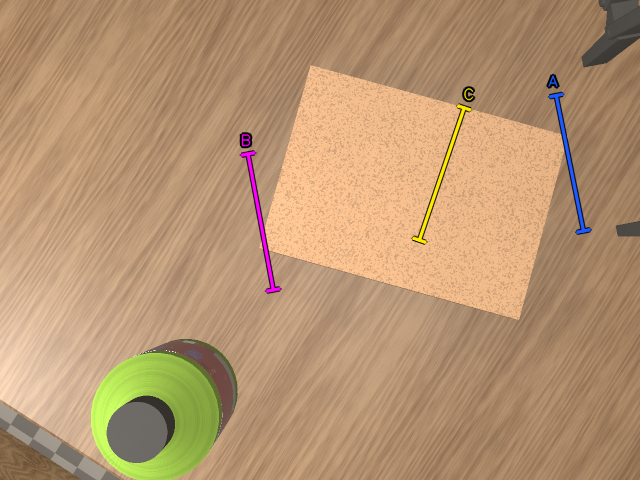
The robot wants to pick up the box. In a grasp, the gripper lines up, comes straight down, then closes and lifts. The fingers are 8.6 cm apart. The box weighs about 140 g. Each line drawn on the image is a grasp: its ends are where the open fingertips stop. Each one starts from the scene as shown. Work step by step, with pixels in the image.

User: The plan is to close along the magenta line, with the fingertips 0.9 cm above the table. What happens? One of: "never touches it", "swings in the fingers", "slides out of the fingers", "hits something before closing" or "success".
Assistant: Open fingertips: [248, 154] and [273, 289]
Way in: clear.
The fingers overlap it by 2.2 cm from their tips.
They meet a corner or a slope.
That's too steep for friction to hold.
Answer: slides out of the fingers

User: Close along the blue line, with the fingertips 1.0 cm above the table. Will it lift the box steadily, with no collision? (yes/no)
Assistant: Open fingertips: [556, 95] and [583, 230]
Way in: clear.
The fingers overlap it by 2.1 cm from their tips.
They only catch its edge, so the first finger pushes it aside.
Answer: no
